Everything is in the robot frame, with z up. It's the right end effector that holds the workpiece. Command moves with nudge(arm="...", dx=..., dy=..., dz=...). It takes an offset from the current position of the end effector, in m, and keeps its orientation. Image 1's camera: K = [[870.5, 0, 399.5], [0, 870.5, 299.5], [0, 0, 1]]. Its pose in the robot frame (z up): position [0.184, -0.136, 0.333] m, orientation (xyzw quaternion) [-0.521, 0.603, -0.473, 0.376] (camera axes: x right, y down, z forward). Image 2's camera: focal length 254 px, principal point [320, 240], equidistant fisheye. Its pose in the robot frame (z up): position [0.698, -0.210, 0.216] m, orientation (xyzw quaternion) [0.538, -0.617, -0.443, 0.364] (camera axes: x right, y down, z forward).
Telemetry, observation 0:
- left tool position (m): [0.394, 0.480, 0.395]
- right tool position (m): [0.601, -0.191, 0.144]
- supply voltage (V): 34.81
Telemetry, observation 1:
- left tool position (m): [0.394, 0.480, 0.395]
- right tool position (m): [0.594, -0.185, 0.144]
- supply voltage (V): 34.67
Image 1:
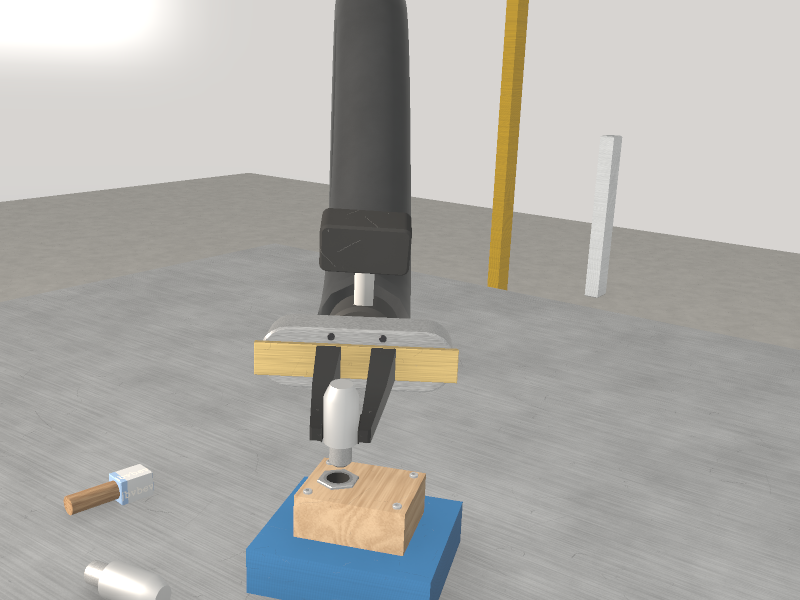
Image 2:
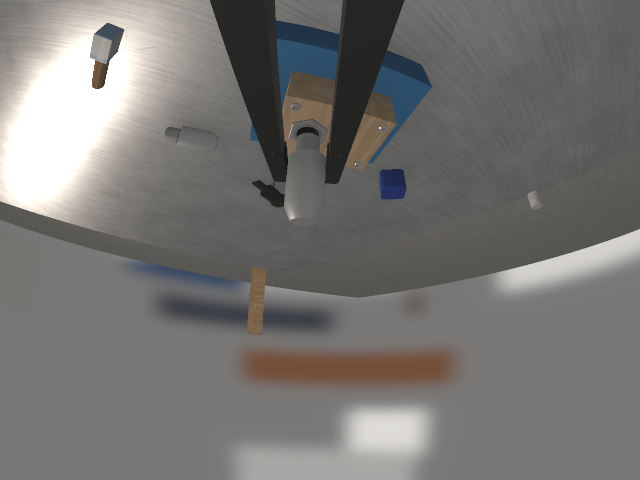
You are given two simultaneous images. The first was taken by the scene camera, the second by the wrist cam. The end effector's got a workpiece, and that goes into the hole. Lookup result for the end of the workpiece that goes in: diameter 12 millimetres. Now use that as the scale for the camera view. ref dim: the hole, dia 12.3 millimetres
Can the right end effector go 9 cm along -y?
nudge(arm="right", dx=0.000, dy=-0.090, dz=0.000)
